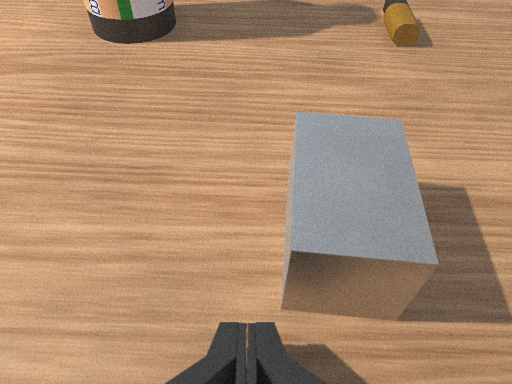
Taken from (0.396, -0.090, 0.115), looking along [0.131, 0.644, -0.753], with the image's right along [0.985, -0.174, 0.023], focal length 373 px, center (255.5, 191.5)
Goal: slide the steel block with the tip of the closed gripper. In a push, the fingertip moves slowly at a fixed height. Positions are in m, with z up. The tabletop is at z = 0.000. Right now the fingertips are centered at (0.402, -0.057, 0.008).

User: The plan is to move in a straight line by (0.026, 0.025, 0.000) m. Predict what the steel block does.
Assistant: It slides along with almost no turn.

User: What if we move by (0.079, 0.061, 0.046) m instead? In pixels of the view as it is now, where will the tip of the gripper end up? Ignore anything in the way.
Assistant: (462, 64)
